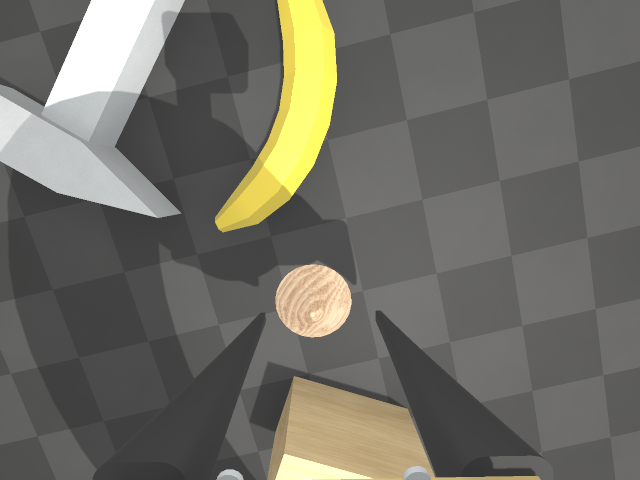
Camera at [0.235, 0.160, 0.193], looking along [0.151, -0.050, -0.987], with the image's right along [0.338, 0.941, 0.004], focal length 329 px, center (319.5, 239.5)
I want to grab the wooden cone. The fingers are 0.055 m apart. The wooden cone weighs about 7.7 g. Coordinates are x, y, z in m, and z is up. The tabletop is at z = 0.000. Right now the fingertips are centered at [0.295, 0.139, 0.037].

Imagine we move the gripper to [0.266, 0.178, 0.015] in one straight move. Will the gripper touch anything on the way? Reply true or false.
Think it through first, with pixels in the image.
Path of the gripper's tip: [320, 316] to [370, 230]
Height above the table: 0.037 m to 0.015 m
Nothing is in the way.
Answer: false

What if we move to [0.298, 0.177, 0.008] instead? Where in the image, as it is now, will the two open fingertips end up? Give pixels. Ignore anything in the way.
[335, 282] and [430, 280]

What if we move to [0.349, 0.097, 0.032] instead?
[231, 427] and [332, 425]

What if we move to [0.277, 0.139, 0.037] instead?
[252, 283] and [363, 281]
